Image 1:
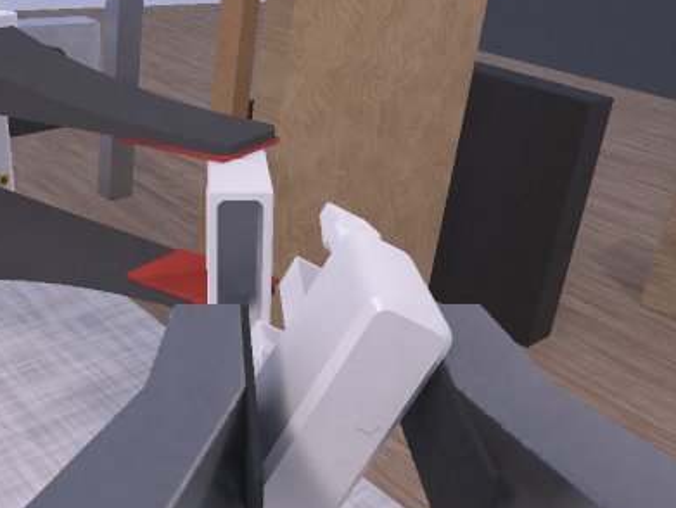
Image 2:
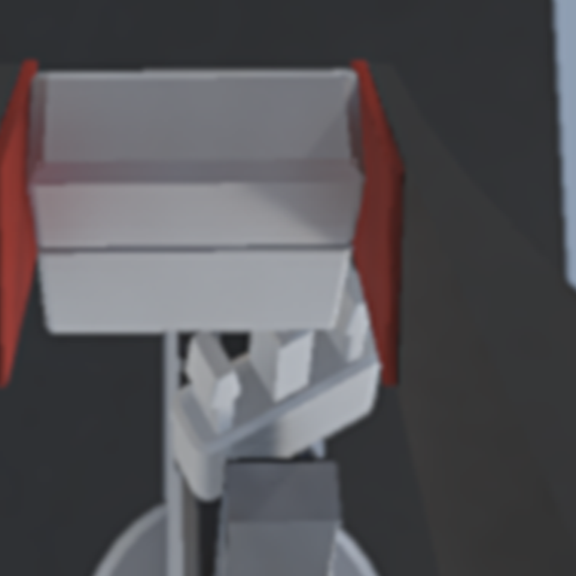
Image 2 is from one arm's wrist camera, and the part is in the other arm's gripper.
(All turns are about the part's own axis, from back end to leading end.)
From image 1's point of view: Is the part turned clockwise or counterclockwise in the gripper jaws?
clockwise
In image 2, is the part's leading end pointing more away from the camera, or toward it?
toward
